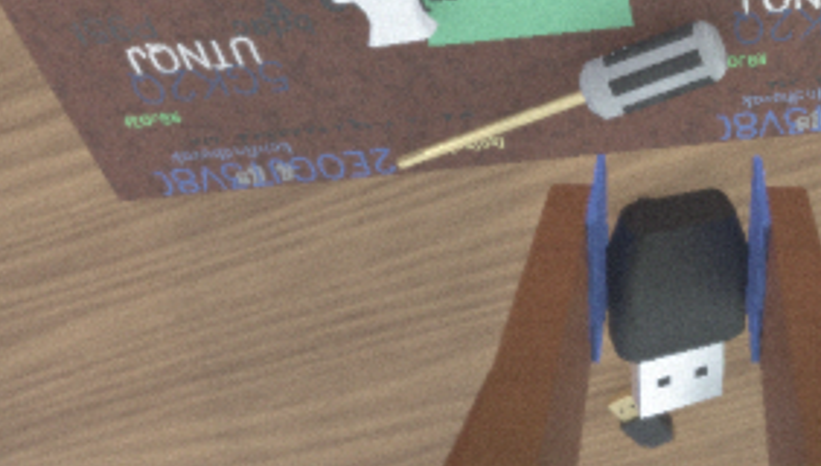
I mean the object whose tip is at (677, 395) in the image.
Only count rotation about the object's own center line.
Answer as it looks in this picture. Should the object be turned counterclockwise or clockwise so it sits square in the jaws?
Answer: Clockwise
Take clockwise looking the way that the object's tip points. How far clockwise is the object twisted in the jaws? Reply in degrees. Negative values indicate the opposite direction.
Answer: -19.4
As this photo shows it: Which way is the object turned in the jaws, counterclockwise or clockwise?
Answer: Counterclockwise
